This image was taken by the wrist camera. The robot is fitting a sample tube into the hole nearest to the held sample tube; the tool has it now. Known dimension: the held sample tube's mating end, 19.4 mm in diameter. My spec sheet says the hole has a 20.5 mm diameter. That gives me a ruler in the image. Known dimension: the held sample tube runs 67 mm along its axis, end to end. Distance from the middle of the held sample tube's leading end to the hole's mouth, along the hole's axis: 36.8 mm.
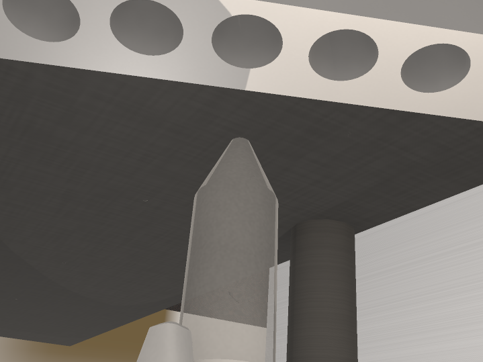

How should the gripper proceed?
It's lined up and straight, so guide it straight in.
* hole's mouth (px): [247, 42]
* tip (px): [240, 143]
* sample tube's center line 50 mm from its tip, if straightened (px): [226, 342]
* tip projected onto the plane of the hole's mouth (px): [247, 42]
